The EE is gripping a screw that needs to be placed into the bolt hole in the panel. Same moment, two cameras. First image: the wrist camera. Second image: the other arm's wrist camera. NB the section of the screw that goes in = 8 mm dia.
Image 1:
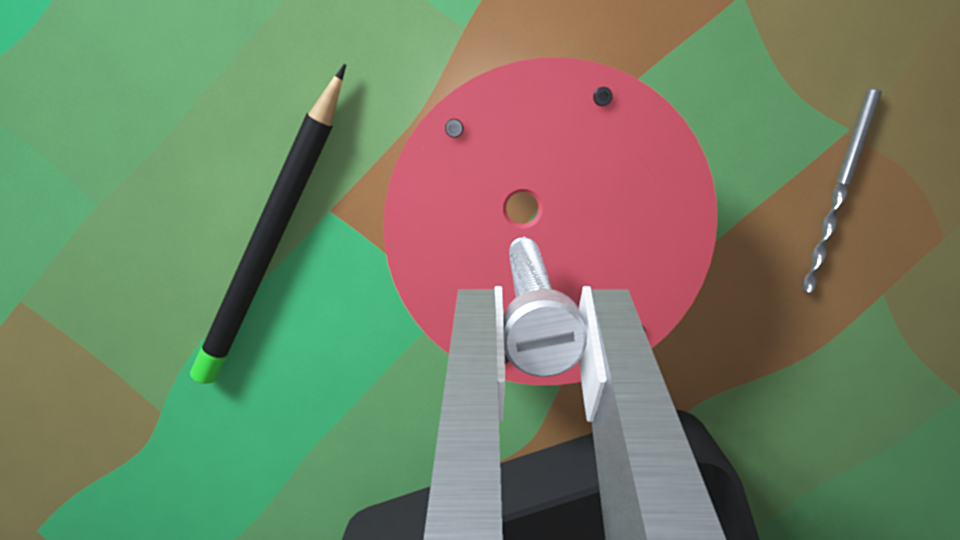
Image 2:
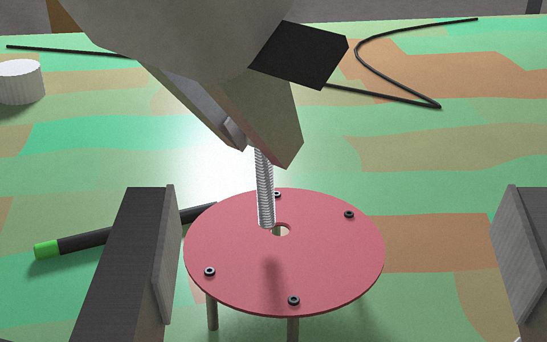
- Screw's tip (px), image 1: [523, 251]
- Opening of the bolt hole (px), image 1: [522, 208]
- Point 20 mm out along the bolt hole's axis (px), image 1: [527, 221]
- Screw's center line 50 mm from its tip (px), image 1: [543, 335]
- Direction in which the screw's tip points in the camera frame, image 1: [0.00, -0.34, 0.94]
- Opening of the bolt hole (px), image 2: [280, 229]
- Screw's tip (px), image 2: [267, 223]
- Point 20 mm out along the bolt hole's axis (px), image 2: [280, 193]
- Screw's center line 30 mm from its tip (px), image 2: [264, 170]
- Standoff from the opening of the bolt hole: 8.8 mm
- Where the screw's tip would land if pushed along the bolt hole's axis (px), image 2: [267, 239]
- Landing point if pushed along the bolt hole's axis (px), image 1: [522, 244]
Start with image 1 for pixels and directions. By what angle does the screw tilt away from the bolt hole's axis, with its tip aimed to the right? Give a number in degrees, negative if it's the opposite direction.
-1
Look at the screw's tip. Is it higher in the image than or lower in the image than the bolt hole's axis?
Lower
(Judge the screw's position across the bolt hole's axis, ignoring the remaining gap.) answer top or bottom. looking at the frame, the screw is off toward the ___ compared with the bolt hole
bottom
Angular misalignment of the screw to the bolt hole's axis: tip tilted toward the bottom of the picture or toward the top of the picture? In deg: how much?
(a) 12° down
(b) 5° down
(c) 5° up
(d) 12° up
c
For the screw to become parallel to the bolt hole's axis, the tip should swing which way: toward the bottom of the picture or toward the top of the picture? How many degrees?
Down, 5°
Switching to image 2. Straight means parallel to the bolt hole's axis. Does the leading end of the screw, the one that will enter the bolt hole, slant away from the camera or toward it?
away
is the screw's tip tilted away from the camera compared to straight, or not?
yes
